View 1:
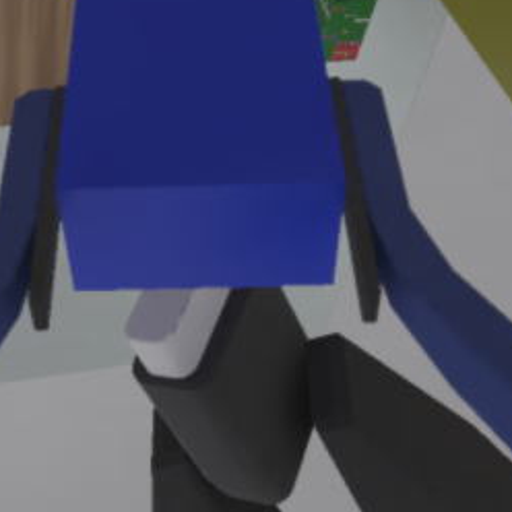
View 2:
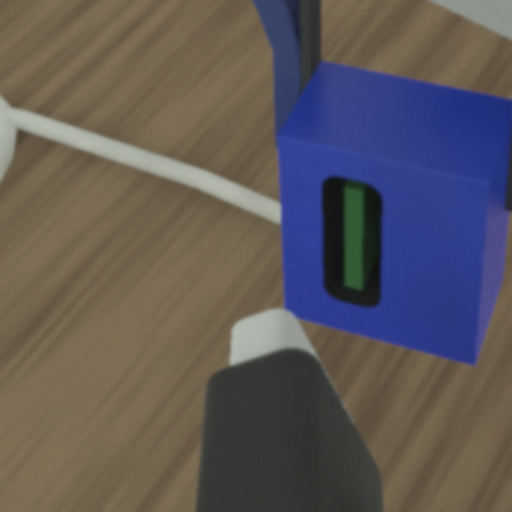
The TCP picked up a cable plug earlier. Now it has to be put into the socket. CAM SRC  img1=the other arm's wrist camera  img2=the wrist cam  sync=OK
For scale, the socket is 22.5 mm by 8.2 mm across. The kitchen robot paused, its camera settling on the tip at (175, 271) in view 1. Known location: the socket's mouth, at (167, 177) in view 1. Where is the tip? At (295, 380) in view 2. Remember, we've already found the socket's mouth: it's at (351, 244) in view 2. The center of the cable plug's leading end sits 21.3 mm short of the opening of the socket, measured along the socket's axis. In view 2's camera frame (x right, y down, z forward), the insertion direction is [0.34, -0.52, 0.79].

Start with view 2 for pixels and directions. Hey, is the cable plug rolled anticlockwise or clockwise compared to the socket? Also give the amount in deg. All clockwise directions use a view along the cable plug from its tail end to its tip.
Anticlockwise, 23°
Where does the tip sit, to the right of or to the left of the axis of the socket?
Right
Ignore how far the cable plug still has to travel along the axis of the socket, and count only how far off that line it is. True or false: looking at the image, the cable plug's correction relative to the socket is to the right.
False
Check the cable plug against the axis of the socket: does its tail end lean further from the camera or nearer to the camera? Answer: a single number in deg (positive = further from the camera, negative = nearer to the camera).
-13
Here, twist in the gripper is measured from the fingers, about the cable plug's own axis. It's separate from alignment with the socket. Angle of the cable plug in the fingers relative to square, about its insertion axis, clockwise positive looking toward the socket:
-23°
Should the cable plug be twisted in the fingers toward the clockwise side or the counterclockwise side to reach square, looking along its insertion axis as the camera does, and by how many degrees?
the clockwise side, 23 degrees
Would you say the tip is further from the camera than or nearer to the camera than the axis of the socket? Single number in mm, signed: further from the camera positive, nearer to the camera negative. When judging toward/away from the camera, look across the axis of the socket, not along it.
1.9
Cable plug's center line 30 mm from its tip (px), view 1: (254, 401)
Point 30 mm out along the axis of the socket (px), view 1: (177, 321)
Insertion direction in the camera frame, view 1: [-0.05, -0.73, -0.68]
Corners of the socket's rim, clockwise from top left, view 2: (321, 171), (383, 186), (380, 312), (323, 296)
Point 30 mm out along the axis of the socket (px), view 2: (266, 428)
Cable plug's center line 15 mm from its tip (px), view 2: (295, 482)
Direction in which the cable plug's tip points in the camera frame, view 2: [-0.02, -0.44, 0.90]
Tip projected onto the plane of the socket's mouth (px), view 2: (352, 255)
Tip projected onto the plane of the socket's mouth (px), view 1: (168, 164)
